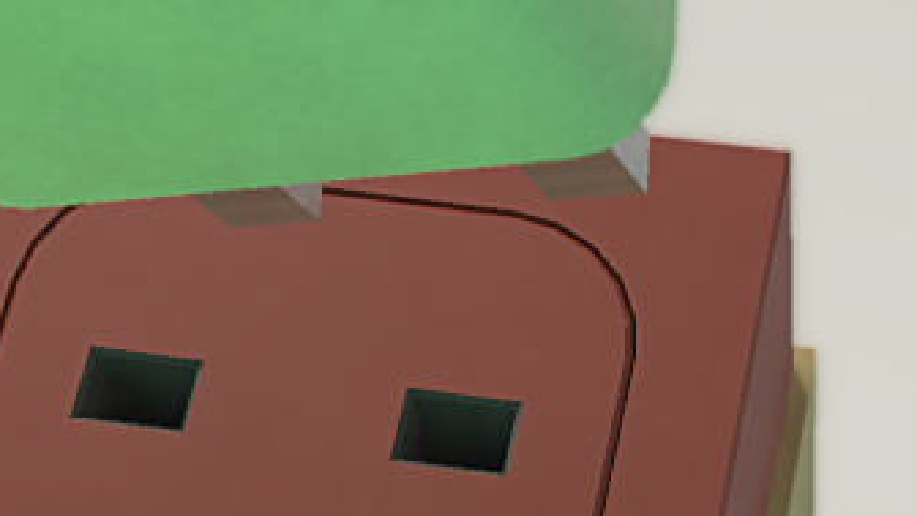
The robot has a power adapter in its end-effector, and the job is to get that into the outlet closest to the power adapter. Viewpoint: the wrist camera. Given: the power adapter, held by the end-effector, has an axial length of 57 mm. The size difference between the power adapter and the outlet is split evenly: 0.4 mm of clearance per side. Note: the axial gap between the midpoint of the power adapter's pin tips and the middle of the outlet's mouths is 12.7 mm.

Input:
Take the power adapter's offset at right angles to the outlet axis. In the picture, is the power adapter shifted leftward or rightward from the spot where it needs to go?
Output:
It's shifted rightward.
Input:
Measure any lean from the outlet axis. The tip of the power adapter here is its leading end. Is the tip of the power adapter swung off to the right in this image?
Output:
Yes.
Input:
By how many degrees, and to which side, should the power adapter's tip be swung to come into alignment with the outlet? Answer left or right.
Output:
18 degrees, left
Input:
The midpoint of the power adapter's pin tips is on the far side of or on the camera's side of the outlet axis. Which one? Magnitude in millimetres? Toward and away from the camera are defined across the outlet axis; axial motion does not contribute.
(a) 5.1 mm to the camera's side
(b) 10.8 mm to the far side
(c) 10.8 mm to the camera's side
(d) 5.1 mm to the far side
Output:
d
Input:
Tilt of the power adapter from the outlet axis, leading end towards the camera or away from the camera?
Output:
away
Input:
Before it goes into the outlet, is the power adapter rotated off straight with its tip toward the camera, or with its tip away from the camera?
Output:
It's rotated with its tip away from the camera.
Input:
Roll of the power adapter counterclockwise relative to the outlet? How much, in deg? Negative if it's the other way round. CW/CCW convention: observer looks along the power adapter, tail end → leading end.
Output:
+5
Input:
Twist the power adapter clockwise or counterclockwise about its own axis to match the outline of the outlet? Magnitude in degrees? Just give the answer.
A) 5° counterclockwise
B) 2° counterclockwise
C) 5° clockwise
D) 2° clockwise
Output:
C
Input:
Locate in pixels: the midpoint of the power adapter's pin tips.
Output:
x=438, y=184
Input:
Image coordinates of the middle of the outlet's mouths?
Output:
x=295, y=410
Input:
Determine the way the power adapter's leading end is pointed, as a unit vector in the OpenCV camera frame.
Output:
[0.31, 0.17, 0.94]
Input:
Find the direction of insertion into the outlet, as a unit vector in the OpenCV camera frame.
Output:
[0.04, 0.36, 0.93]
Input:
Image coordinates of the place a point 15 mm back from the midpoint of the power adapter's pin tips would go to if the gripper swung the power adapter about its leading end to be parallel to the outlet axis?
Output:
x=402, y=30
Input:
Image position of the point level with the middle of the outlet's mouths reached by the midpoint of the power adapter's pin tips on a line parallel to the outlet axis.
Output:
x=464, y=293
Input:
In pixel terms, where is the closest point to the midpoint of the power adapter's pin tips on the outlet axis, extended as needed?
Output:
x=256, y=307
